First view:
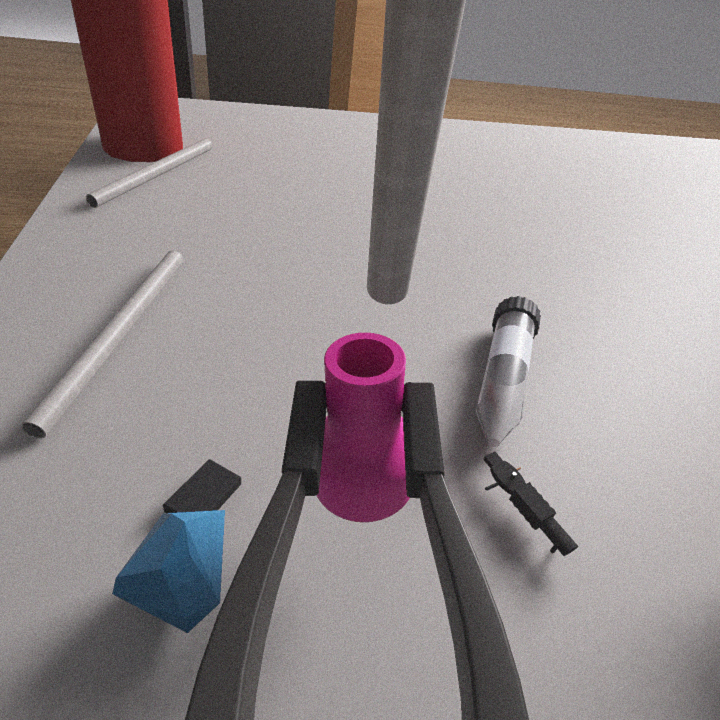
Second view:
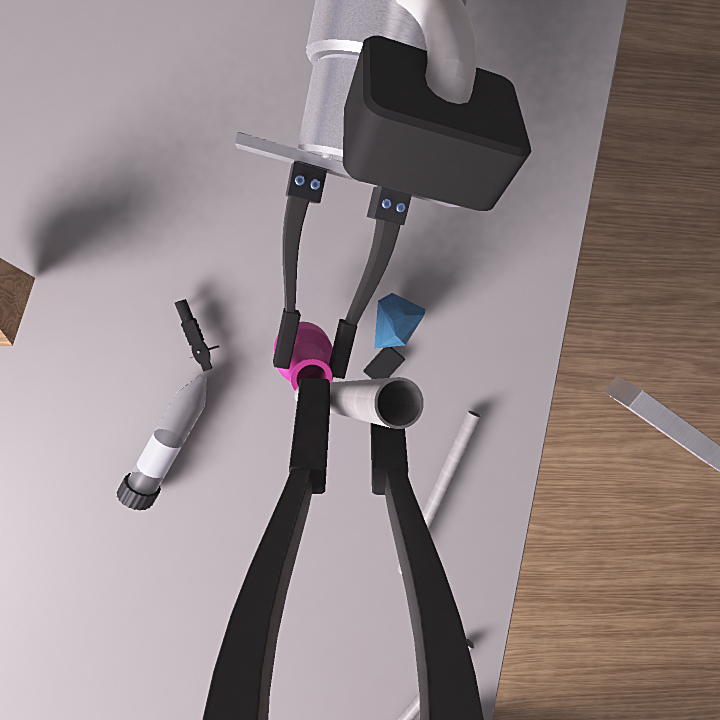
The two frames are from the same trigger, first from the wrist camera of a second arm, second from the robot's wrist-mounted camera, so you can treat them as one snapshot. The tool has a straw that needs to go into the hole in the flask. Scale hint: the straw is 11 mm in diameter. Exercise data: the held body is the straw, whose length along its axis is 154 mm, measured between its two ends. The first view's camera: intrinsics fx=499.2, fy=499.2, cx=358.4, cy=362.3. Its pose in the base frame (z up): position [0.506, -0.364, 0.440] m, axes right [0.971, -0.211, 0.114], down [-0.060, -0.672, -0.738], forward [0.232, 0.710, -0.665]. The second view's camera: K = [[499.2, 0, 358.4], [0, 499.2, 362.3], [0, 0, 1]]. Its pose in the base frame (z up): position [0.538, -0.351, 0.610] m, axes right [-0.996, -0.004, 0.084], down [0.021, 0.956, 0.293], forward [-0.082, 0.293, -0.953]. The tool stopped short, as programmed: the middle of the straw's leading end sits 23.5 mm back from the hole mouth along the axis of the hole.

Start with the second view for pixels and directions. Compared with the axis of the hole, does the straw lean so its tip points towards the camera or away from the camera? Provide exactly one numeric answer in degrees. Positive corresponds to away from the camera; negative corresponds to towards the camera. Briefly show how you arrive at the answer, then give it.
Tip at (305, 395)
50 mm back along its center line: (320, 396)
If it were straight, that would be at (316, 438)
The difference has a component of 36.2 px towards the camera
At about 2.18 px/mm, that's 36.2 / 2.18 = 16.6 mm
Its tail end leans asin(16.6 / 50) = 19° that way, so its tip points away from the camera
So: 19

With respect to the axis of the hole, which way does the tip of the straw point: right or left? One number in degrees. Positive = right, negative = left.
-8

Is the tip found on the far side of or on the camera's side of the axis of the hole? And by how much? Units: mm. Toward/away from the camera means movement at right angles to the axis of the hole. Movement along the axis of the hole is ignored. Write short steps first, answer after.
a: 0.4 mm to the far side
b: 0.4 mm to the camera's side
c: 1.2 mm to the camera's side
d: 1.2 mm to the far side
The second view: tip at (305, 395), hole at (311, 378)
The first view: tip at (387, 286), hole at (364, 357)
Let g be the gap along the axis, d the offset away from the second view's camera, and s the offset to the right in the second view
s ≈ -5.7 mm
In the second view it looks 6.8 mm out along the axis: 0.35 g + 0.93 d + 0.03 s = 6.8
In the first view it looks 18.4 mm out along the axis: 0.75 g + 0.59 d - 0.3 s = 18.4
Solving: g = 23.2 mm, d = -1.2 mm
So: c

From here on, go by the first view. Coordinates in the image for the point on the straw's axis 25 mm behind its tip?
(396, 218)

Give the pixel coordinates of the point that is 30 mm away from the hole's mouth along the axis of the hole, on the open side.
(365, 267)

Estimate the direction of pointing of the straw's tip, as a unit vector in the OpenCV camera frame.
[-0.03, 0.45, 0.89]

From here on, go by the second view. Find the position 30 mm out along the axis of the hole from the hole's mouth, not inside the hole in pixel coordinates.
(318, 399)

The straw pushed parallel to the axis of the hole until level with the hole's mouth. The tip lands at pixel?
(301, 379)

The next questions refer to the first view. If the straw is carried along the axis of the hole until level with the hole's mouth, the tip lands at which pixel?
(384, 354)

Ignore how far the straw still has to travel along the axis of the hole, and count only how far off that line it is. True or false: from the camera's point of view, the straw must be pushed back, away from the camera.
False
